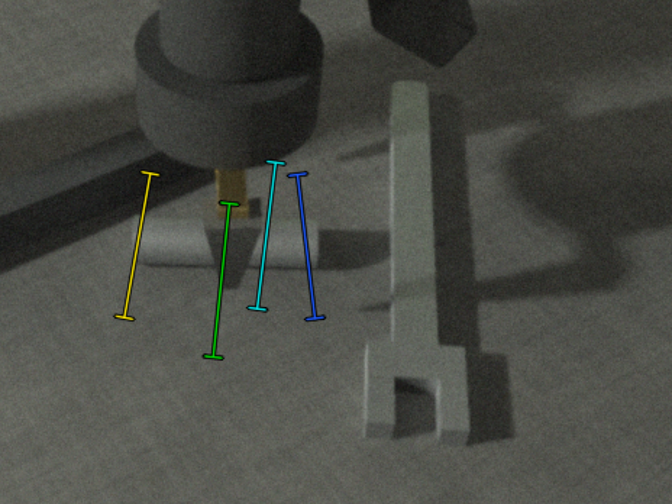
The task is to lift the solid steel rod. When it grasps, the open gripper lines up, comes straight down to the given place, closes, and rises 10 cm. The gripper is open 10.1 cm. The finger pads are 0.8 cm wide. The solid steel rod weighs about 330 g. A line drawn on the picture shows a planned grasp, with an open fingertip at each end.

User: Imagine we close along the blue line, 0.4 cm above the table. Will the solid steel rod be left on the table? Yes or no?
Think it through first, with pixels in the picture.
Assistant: Open fingertips: (297, 174) and (315, 318)
Way in: clear.
The fingers overlap it by 2.1 cm from their tips.
Width at the pads: 2.3 cm
Once gripped, the pads press on it head-on.
Weight: about 330 g
Center of mass: (225, 241), 4.3 cm horizontally from the middle of where it's gripped
The pads can hold that.
Answer: No
